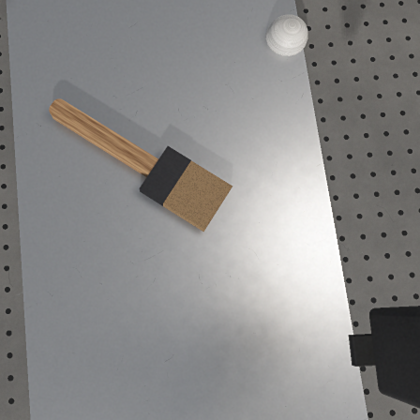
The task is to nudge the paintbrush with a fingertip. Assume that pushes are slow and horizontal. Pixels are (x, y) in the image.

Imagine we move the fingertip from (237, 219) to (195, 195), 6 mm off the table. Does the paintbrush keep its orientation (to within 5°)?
Yes
